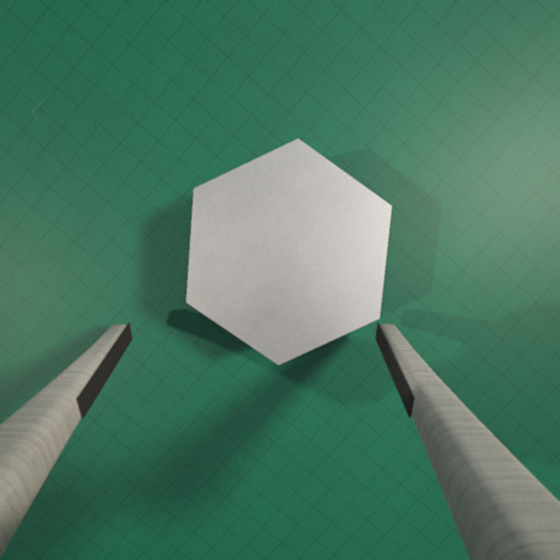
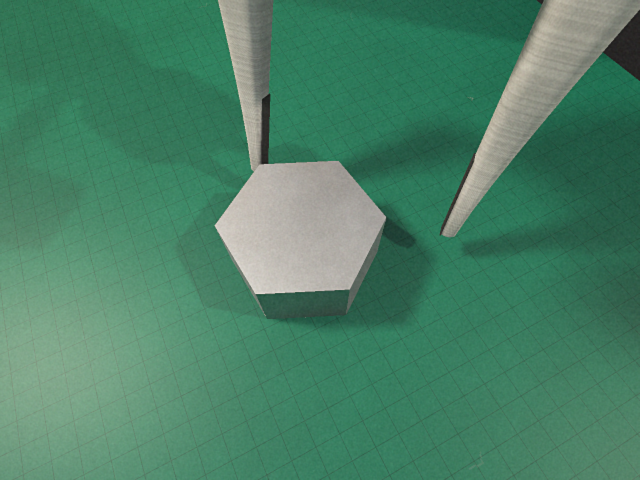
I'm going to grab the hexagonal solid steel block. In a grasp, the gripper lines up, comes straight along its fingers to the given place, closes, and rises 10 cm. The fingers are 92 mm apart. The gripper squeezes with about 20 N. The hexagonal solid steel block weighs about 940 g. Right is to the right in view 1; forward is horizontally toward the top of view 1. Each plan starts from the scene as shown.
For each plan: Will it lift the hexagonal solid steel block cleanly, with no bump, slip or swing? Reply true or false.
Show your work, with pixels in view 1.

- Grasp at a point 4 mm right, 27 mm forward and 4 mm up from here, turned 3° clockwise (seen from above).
Open fingertips: (136, 254) and (392, 265)
Their height above the table: 21 mm
Way in: clear.
The fingers overlap it by 15 mm from their tips.
Width at the pads: 64 mm
Once gripped, the pads press on it head-on.
Weight: about 940 g
Center of mass: (286, 253)
The pads can hold that.
Answer: true

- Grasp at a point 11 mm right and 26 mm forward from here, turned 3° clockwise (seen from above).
Open fingertips: (158, 254) and (406, 266)
Their height above the table: 17 mm
Way in: clear.
The fingers overlap it by 19 mm from their tips.
Width at the pads: 64 mm
Once gripped, the pads press on it head-on.
Weight: about 940 g
Center of mass: (286, 253)
The pads can hold that.
Answer: true
